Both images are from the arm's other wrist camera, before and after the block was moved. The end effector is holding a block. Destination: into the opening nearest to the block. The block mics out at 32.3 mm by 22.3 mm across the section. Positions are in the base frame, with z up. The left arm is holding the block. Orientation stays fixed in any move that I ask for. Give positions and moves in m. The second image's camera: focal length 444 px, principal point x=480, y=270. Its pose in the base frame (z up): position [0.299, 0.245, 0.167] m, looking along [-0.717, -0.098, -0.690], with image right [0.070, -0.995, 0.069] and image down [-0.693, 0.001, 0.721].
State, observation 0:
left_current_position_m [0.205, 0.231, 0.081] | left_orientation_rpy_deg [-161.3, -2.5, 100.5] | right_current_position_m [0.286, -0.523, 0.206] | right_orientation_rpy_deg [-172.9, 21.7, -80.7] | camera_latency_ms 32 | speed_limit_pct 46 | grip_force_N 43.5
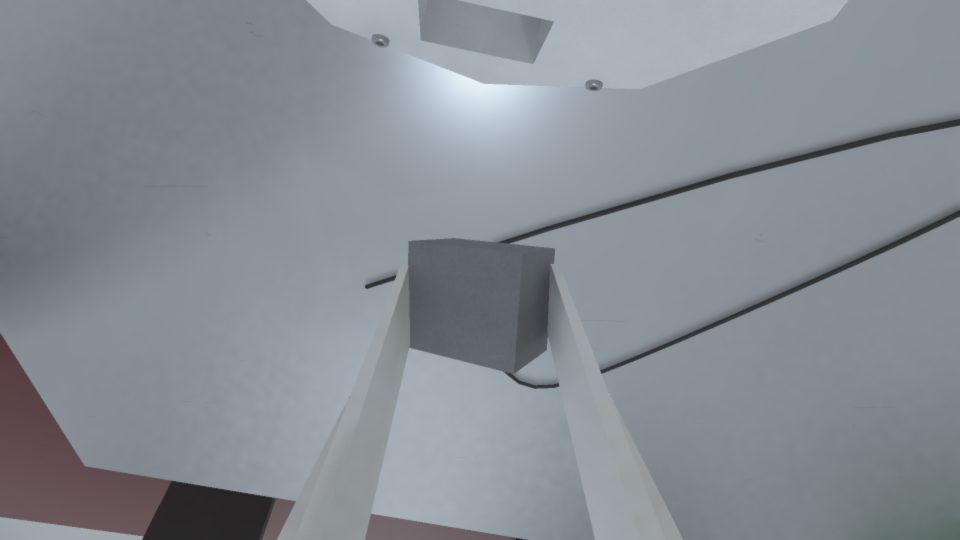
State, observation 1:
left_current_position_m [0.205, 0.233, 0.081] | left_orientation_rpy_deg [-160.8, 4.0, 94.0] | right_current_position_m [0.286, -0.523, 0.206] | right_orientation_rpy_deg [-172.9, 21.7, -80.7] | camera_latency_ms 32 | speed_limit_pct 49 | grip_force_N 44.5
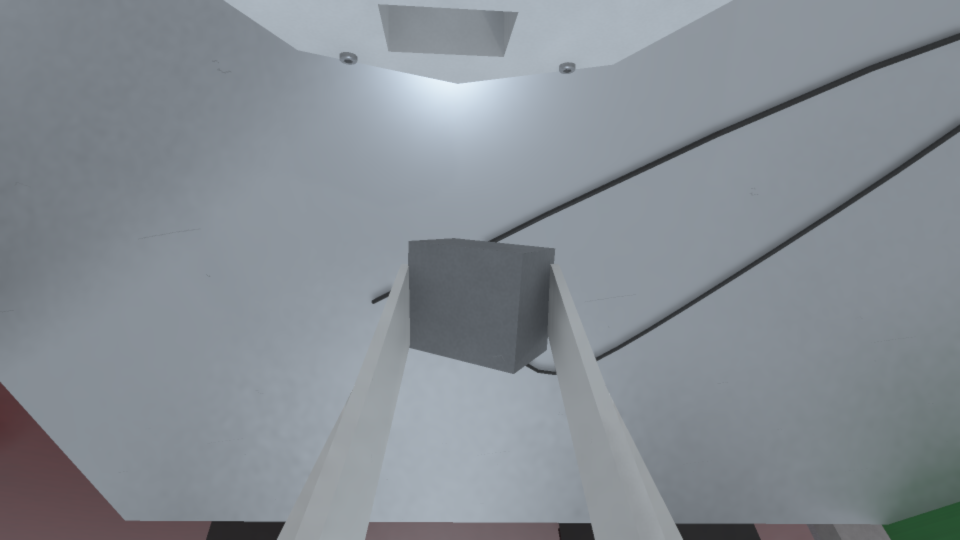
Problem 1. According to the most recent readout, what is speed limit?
49%
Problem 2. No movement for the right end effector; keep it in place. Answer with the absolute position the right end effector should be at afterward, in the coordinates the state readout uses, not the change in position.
[0.286, -0.523, 0.206]
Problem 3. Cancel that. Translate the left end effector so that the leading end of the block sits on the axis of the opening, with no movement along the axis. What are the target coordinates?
[0.205, 0.242, 0.081]
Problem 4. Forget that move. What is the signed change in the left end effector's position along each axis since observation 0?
[0.000, 0.002, 0.000]
